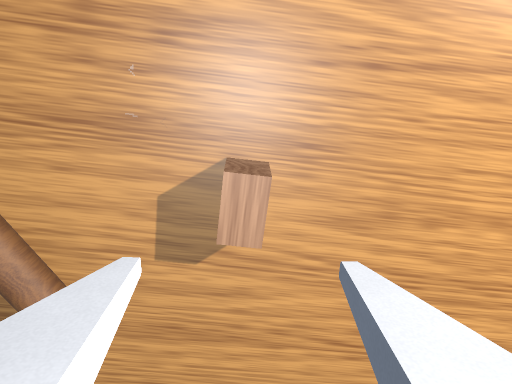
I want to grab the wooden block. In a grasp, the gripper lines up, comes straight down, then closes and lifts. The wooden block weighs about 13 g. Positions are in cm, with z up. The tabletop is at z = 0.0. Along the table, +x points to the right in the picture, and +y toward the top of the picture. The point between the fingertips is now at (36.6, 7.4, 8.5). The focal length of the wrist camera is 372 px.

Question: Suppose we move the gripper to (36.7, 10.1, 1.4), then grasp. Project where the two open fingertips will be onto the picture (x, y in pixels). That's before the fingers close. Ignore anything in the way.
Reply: (177, 135) and (310, 139)

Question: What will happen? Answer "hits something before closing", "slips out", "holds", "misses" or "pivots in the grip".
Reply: misses

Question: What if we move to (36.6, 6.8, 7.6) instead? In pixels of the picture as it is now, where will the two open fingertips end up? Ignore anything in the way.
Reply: (149, 267) and (332, 270)

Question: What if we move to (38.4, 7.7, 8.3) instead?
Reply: (197, 253) and (394, 257)
